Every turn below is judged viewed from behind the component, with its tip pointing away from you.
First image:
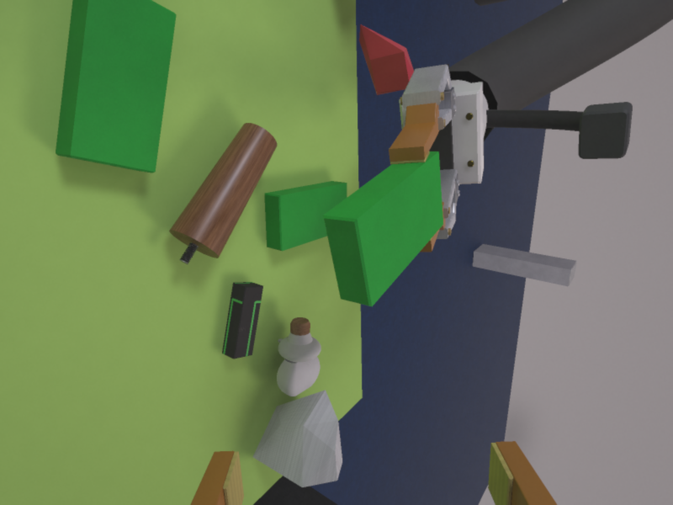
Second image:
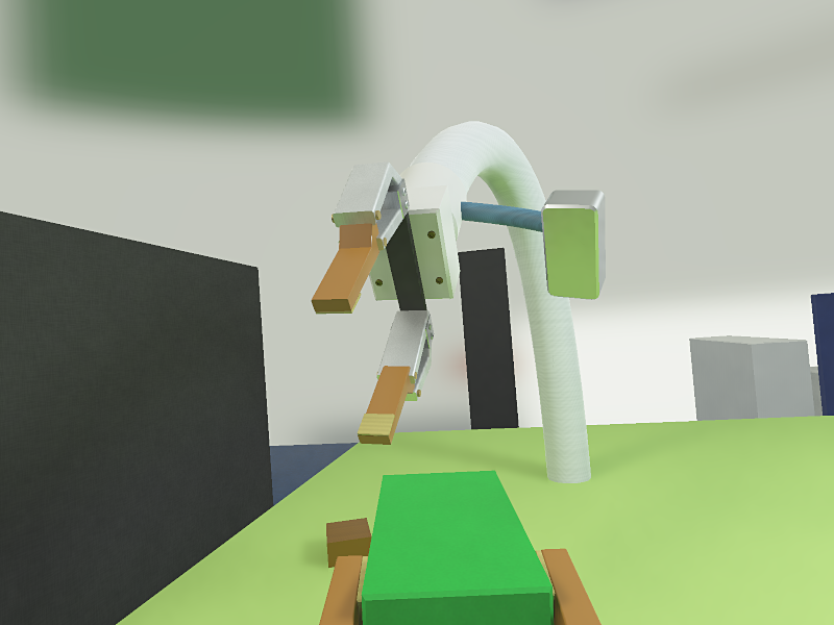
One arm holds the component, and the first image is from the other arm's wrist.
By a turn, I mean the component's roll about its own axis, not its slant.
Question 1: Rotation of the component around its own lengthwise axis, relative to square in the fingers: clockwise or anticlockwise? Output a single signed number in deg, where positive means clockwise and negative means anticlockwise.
0
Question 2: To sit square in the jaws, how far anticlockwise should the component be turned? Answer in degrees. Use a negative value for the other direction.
0
